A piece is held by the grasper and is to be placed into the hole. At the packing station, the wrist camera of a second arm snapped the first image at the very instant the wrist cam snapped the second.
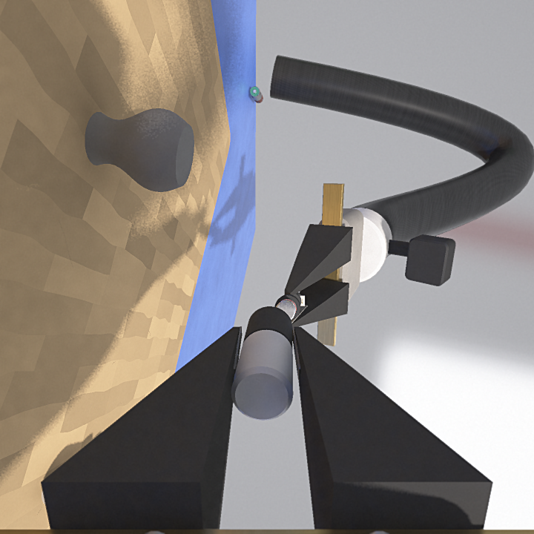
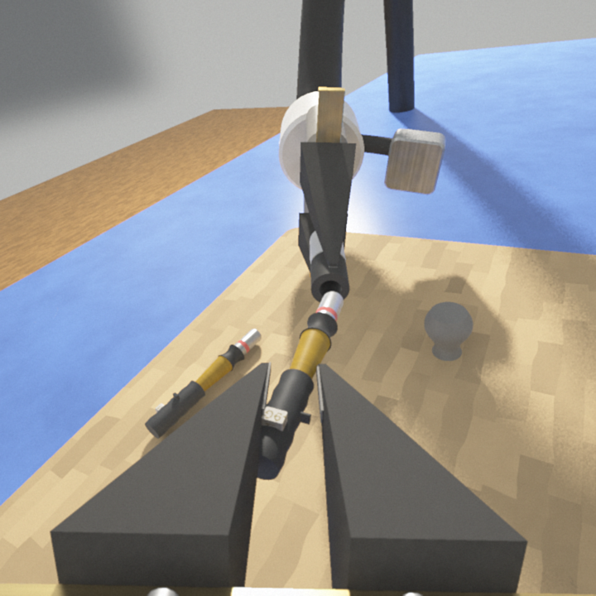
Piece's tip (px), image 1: [284, 311]
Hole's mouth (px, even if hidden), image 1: [270, 327]
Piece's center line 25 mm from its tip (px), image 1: [287, 307]
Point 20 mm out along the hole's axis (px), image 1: [272, 308]
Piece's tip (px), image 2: [333, 299]
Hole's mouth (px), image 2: [330, 289]
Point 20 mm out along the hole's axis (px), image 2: [332, 316]
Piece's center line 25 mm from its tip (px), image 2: [318, 333]
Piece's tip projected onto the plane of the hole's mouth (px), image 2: [331, 279]
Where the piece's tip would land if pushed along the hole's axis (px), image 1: [284, 326]
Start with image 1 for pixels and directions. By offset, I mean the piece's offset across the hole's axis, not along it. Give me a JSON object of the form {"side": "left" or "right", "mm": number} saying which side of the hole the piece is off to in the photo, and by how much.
{"side": "right", "mm": 5.7}
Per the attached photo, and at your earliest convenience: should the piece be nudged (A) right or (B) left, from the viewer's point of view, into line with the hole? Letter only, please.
B
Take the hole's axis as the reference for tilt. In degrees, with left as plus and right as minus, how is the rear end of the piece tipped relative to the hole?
-4°
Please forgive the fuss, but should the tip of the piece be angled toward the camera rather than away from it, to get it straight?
No
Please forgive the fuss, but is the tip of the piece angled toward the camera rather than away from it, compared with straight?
Yes
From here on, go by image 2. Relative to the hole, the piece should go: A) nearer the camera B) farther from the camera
B
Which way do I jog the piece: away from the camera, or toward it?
away
